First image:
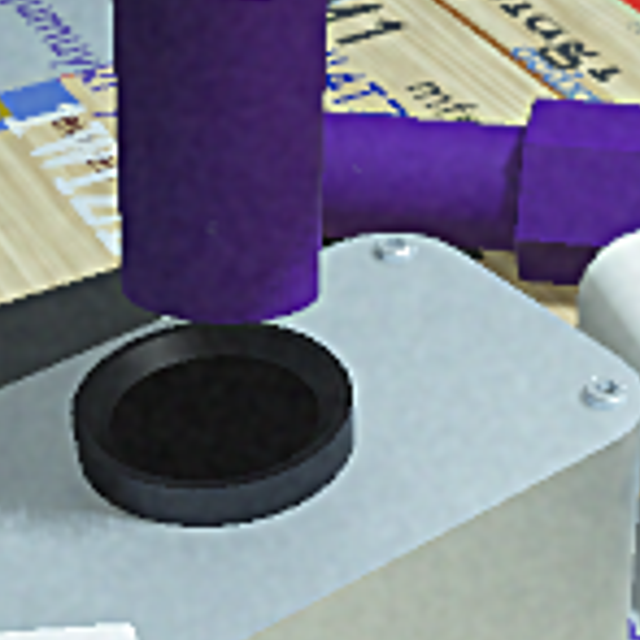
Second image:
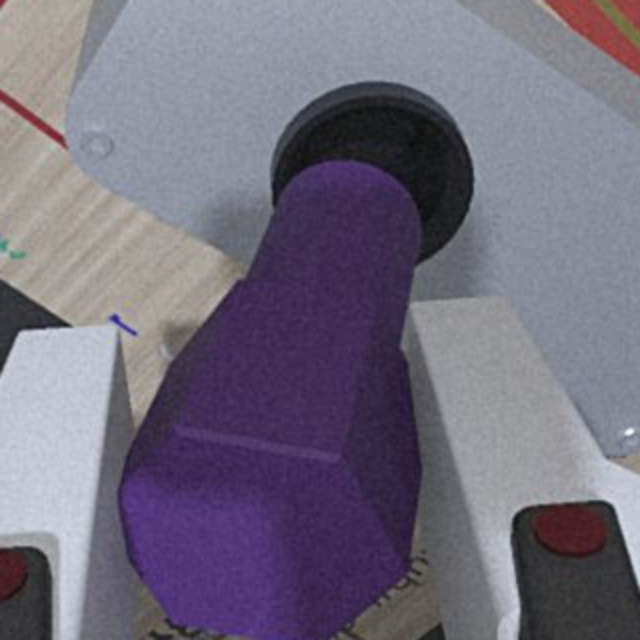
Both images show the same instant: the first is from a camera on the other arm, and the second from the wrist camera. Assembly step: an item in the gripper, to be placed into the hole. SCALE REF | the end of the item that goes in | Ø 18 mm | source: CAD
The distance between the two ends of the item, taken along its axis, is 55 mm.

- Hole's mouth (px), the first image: (212, 399)
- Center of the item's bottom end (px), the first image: (221, 287)
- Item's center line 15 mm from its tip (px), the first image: (221, 123)
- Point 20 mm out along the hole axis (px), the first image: (187, 213)
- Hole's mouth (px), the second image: (373, 191)
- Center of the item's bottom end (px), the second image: (347, 228)
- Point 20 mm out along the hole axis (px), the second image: (394, 272)
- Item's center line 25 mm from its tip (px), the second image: (311, 344)
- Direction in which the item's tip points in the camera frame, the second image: [0.18, -0.54, 0.82]
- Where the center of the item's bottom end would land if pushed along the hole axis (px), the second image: (339, 191)
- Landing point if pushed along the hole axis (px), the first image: (231, 373)
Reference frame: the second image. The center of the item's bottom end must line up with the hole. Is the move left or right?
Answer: Right
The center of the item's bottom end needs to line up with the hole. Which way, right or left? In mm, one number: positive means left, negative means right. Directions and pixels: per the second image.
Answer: -4.2
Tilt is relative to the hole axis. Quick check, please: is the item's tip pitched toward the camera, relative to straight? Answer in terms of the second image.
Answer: No
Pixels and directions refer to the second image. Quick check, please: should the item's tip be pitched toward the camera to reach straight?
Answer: Yes
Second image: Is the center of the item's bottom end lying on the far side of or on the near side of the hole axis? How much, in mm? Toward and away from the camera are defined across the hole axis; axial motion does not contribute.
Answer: 1.1 mm to the near side
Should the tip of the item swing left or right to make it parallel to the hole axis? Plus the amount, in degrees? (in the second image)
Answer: 13.8 degrees left
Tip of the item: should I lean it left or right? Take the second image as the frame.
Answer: Left.
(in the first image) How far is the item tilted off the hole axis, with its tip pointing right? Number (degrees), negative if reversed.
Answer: -6.5
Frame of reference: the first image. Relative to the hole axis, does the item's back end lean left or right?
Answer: Right
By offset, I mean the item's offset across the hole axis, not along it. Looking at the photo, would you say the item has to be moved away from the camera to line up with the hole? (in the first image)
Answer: No
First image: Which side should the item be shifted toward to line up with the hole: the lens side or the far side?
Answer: the lens side
